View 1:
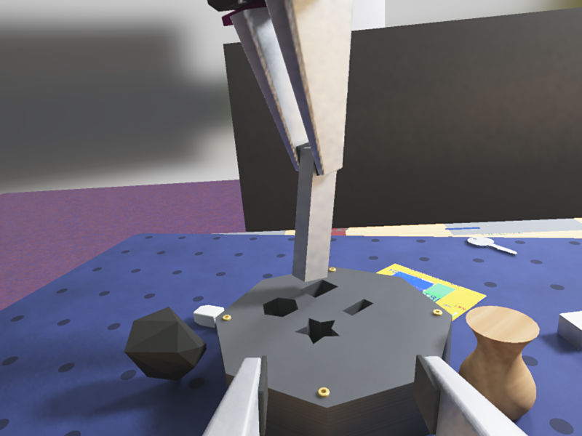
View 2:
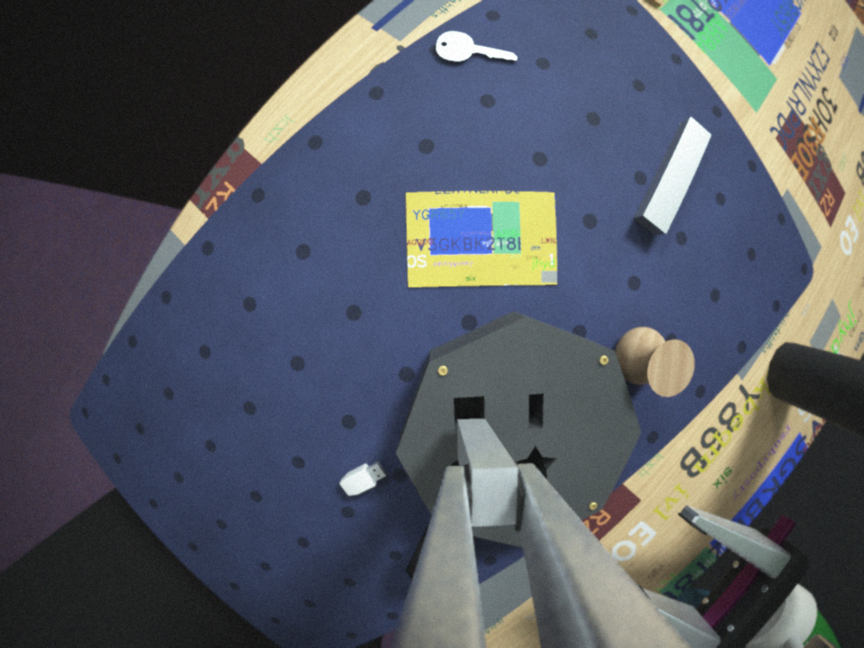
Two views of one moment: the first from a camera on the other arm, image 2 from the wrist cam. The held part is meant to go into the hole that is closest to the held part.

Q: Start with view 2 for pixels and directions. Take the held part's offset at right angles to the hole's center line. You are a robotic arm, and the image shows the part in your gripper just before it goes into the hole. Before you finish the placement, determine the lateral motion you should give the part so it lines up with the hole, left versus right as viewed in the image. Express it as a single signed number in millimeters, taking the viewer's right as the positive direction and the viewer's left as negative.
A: +1.5 mm
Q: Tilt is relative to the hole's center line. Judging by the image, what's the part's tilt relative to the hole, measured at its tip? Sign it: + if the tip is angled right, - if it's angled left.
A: -2.3°
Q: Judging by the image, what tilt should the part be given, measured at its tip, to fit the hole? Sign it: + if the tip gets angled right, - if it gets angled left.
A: 2.3°
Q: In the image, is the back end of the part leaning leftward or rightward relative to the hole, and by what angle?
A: Rightward, 2.3°
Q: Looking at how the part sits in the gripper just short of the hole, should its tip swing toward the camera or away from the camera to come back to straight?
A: Its tip should swing 9.7° toward the camera.
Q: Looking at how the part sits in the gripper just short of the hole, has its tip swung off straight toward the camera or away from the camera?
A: Its tip has swung 9.7° away from the camera.
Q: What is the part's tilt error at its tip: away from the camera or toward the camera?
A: The tip is off by 9.7° away from the camera.
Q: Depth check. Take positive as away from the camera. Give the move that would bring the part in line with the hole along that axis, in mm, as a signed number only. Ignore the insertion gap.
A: -7.0
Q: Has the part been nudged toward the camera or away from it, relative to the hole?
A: Away from it
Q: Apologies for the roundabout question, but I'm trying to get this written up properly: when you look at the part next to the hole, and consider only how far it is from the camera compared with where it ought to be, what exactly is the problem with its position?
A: It's too far from the camera
